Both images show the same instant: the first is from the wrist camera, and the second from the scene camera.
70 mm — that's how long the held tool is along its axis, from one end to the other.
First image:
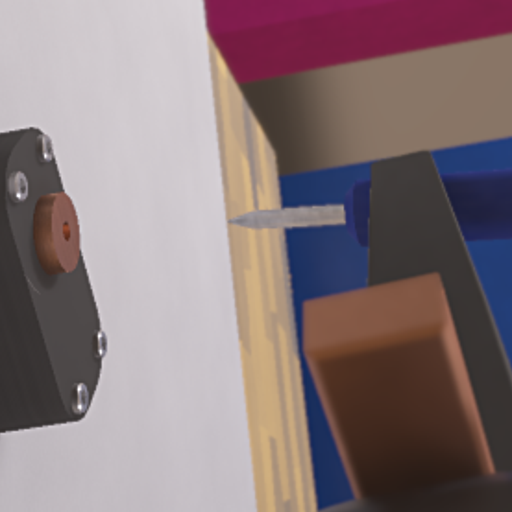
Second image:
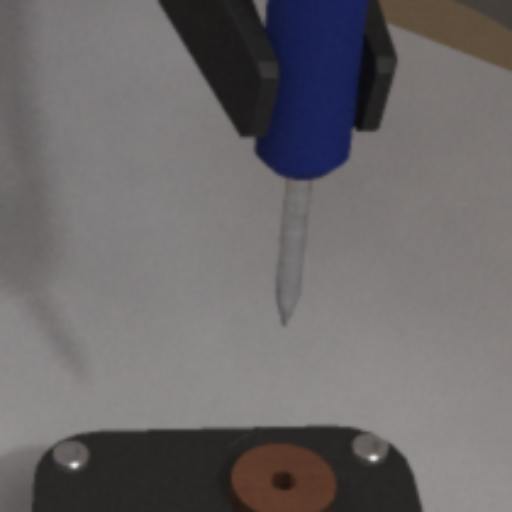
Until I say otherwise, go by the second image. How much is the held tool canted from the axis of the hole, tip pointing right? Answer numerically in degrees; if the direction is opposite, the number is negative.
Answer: 3

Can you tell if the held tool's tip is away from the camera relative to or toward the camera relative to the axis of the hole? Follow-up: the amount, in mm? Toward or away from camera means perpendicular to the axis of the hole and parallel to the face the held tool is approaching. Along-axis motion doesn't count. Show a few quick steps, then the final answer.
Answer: The second image: tip at (284, 326), hole at (283, 480)
The first image: tip at (227, 221), hole at (66, 231)
Let g be the gap along the axis, d the offset away from the second image's camera, and s the offset to the right in the second image
s ≈ -3.4 mm
In the second image it looks 19.1 mm out along the axis: 0.7 g + 0.72 d + 0.01 s = 19.1
In the first image it looks 28.1 mm out along the axis: 0.94 g - 0.34 d - 0.07 s = 28.1
Solving: g = 29.0 mm, d = -1.7 mm
Answer: Toward, 1.7 mm

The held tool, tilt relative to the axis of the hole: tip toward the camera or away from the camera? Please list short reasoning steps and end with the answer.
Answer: Tip at (284, 326)
30 mm back along its center line: (306, 107)
If it were straight, that would be at (317, 133)
The difference has a component of 27.2 px away from the camera
At about 5.28 px/mm, that's 27.2 / 5.28 = 5.2 mm
Its rear end leans asin(5.2 / 30) = 10° that way, so its tip points toward the camera
Answer: Toward

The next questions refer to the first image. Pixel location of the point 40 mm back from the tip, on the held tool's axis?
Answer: (450, 207)

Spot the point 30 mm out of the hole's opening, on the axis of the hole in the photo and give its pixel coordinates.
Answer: (227, 203)

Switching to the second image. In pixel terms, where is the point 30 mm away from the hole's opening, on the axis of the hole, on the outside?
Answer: (313, 317)

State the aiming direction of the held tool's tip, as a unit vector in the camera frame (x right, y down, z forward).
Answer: [0.03, 0.78, 0.62]

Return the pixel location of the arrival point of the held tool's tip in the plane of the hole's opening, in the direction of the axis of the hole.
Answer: (257, 484)

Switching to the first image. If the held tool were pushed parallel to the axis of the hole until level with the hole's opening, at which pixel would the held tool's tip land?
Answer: (72, 247)

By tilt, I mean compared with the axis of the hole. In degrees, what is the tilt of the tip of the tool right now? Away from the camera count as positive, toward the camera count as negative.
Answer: +9°

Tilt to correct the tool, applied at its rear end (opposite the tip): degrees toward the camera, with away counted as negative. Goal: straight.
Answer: -9°
